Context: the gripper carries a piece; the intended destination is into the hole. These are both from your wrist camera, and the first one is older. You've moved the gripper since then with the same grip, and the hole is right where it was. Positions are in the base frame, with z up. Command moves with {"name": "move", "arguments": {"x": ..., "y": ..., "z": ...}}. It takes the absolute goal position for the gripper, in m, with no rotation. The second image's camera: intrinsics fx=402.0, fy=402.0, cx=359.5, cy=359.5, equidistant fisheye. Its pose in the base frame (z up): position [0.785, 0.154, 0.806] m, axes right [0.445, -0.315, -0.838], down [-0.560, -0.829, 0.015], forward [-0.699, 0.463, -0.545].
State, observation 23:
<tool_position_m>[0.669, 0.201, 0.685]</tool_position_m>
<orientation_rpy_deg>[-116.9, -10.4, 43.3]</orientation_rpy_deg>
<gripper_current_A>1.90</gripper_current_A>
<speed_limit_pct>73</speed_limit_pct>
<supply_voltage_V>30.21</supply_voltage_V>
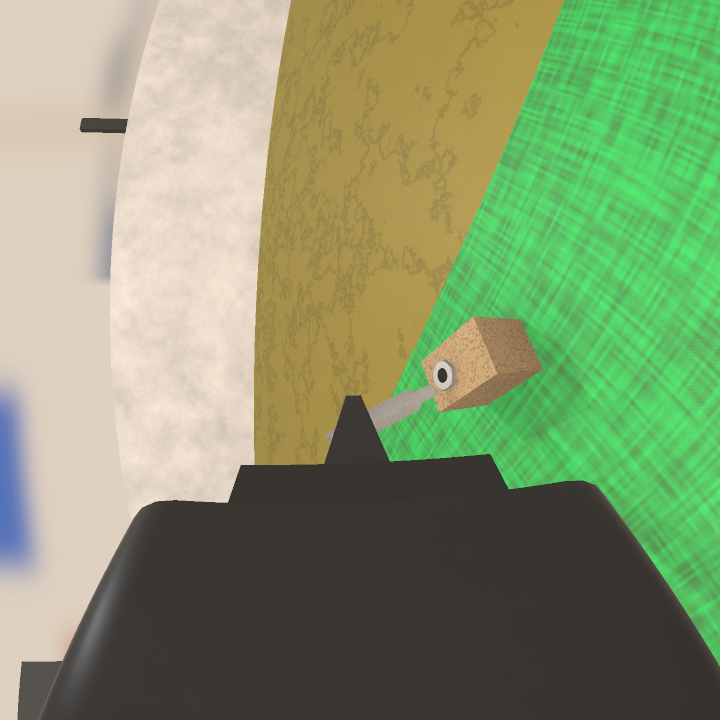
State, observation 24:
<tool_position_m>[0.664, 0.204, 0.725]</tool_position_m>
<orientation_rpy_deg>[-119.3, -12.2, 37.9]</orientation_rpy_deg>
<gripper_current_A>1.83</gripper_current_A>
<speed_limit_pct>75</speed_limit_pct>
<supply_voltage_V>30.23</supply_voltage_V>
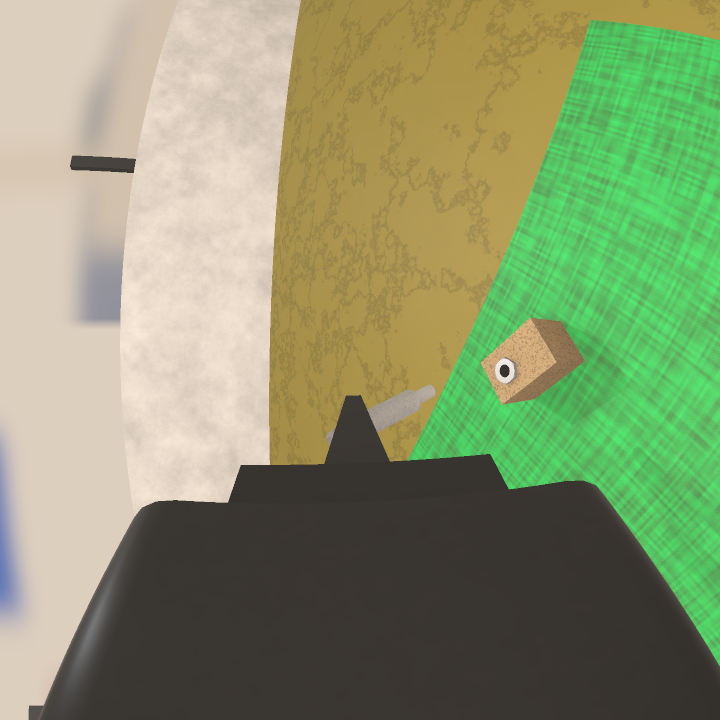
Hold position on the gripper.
{"name": "move", "arguments": {"x": 0.664, "y": 0.204, "z": 0.725}}

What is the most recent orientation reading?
[-119.3, -12.2, 37.9]
